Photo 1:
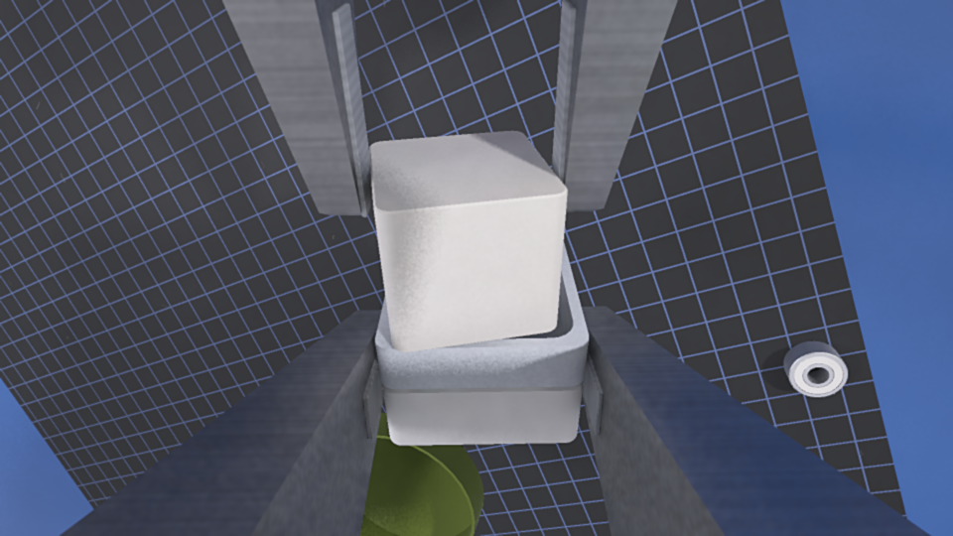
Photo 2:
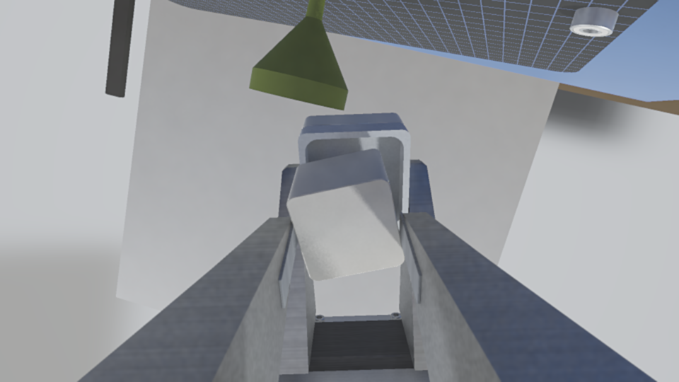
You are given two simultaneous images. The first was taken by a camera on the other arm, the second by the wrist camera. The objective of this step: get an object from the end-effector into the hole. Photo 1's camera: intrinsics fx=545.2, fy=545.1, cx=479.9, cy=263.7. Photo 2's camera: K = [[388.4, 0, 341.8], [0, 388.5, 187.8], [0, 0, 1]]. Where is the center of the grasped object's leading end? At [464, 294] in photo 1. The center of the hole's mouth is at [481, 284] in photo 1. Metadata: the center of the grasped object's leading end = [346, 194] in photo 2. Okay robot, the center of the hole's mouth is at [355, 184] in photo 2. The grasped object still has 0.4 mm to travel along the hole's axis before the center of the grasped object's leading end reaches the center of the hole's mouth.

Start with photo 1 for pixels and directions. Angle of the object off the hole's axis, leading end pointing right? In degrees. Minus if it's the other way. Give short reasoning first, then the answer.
Leading end at [464, 294]
20 mm back along its center line: [460, 191]
If it were straight, that would be at [460, 191]
The difference has a component of 0.0 px right
At about 6.34 px/mm, that's 0.0 / 6.34 = 0.0 mm
Its back end leans asin(0.0 / 20) = 0° that way
=> 0
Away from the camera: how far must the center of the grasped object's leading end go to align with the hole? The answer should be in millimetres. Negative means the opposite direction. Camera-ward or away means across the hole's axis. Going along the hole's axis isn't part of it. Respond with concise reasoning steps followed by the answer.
Photo 1: leading end at [464, 294], hole at [481, 284]
Photo 2: leading end at [346, 194], hole at [355, 184]
Let g be the gap along the axis, d the offset away from photo 1's camera, and s the offset to the right in photo 1
s ≈ -3.1 mm
In photo 1 it looks -1.7 mm out along the axis: 0.82 g + 0.58 d + 0.01 s = -1.7
In photo 2 it looks 3.1 mm out along the axis: 0.4 g - 0.92 d + 0.03 s = 3.1
Solving: g = 0.3 mm, d = -3.3 mm
=> 3.3
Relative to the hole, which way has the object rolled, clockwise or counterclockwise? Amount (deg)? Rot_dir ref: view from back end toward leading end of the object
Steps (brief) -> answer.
Across its leading end, its midline runs from [388, 303] to [537, 284]
Matched to the hole, that would run from [388, 295] to [539, 292]
So it's rolled about 11° counterclockwise
=> Counterclockwise, 11 degrees
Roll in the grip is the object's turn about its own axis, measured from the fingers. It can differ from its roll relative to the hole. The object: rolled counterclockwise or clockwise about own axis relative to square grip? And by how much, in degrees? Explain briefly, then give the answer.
Across its leading end, its midline runs from [388, 303] to [537, 284]
Square in the fingers, that would run from [388, 295] to [539, 292]
So it's rolled about 11° counterclockwise
=> Counterclockwise, 11 degrees
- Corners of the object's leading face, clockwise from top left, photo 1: [384, 262], [518, 247], [560, 331], [393, 355]
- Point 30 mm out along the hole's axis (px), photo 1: [478, 124]
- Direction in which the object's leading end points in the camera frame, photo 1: [0.01, 0.84, 0.54]
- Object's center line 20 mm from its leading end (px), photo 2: [347, 225]
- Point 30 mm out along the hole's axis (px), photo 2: [359, 231]
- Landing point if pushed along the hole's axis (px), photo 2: [346, 194]
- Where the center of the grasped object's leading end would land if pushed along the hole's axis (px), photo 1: [464, 295]
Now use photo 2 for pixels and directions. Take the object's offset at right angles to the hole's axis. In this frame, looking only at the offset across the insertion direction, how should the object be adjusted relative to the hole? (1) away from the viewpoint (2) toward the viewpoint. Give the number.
2
